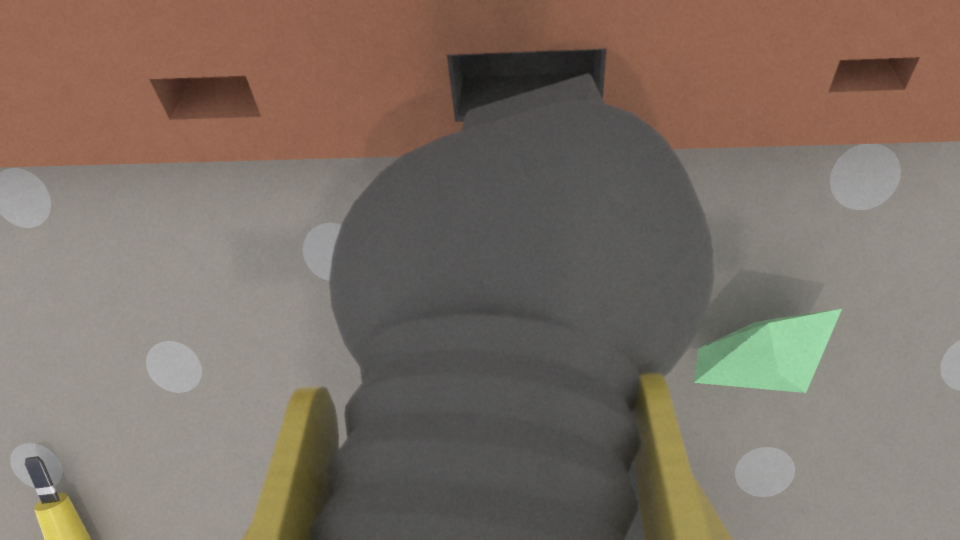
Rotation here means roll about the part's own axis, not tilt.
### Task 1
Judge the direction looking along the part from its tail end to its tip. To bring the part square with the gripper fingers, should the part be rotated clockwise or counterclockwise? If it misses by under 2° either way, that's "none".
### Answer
clockwise

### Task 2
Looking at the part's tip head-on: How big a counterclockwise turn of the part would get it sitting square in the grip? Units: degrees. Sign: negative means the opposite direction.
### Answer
24.6

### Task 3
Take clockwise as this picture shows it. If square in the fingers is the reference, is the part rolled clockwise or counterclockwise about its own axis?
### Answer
counterclockwise

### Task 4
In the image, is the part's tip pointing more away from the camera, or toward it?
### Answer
away
